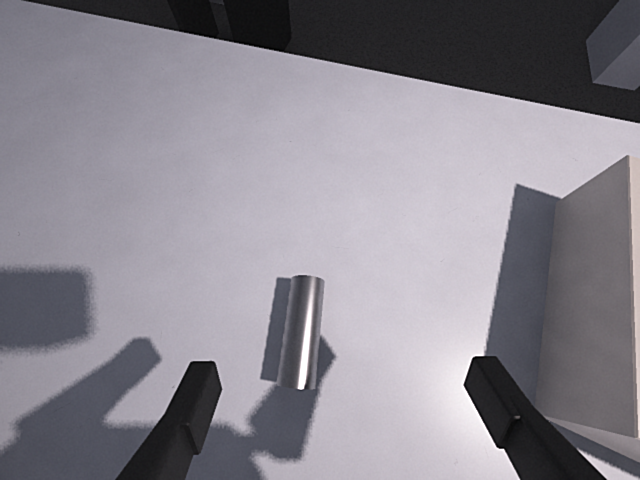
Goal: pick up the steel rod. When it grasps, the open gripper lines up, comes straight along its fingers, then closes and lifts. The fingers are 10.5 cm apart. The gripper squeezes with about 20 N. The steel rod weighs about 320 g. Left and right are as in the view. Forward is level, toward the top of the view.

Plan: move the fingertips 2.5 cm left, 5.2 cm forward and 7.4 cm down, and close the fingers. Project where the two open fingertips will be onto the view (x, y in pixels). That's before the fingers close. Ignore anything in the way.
[231, 293] and [369, 291]

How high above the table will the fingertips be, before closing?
1.7 cm

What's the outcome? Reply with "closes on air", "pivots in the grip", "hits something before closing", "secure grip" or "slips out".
secure grip

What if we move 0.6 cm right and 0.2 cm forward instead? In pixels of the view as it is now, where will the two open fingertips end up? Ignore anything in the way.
[235, 370] and [480, 366]

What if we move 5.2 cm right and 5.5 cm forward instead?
[338, 255] and [544, 252]

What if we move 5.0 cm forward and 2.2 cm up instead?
[220, 245] and [465, 242]
